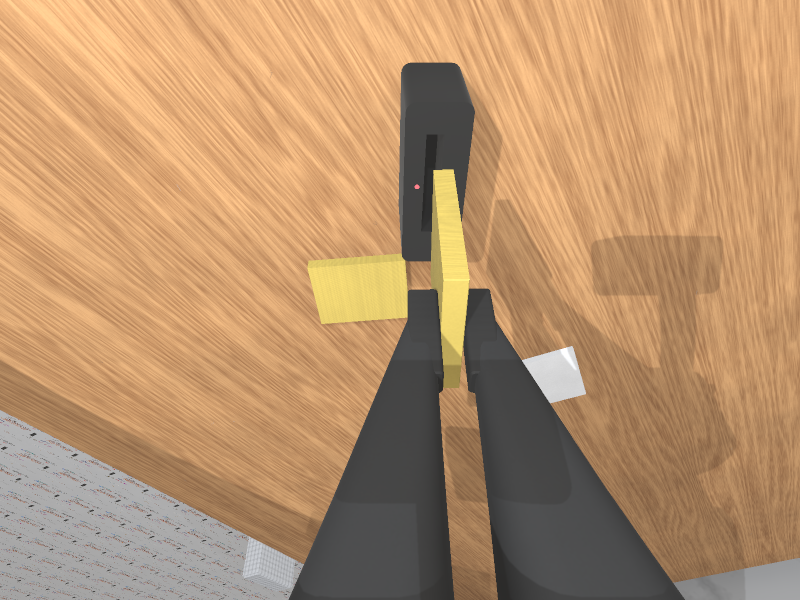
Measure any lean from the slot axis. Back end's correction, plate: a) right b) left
a

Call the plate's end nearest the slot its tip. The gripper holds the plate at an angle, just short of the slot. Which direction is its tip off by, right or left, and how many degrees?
Right, 2 degrees

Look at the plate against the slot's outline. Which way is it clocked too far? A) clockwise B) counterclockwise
B

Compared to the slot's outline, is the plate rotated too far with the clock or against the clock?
against

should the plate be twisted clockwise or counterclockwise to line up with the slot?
clockwise

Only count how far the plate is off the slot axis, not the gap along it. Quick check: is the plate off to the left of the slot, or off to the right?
It's off to the right.

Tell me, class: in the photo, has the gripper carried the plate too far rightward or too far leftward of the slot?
It has carried it too far rightward.

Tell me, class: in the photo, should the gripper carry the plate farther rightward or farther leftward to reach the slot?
It should carry it farther leftward.

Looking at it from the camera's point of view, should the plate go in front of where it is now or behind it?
behind
